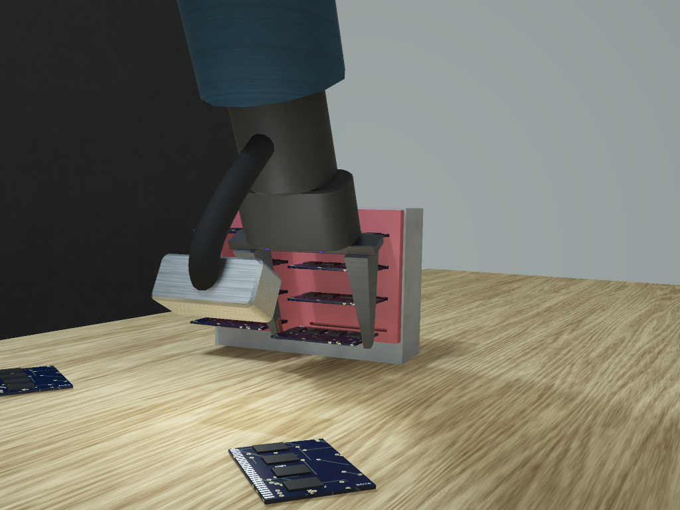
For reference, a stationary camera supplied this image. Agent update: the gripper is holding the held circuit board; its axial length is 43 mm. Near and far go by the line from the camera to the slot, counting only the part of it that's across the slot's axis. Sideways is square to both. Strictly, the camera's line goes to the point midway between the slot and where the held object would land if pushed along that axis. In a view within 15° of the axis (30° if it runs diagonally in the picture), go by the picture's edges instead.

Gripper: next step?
It's lined up and straight, so slide it straight in.
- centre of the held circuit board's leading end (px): (338, 330)
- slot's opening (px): (347, 326)
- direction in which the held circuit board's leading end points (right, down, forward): [0.38, -0.05, 0.92]
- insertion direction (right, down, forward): [0.38, -0.05, 0.92]
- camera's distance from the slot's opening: 49.2 cm
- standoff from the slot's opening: 16 mm
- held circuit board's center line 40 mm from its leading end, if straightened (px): (313, 340)
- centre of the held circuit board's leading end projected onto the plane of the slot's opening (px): (347, 326)
